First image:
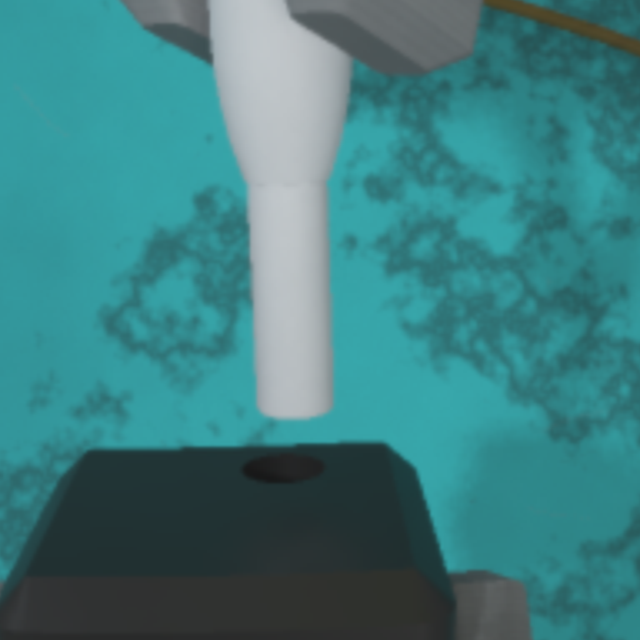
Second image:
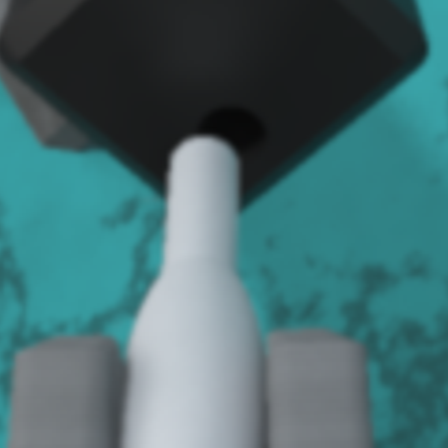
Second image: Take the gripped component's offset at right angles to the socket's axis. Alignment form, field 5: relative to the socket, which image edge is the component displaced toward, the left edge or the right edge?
Left edge
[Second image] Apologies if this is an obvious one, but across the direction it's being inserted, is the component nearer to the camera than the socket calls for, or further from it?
nearer
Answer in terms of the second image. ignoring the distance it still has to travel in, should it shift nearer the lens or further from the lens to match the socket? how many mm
further from the lens, 0.6 mm
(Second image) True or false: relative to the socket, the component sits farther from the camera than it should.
False
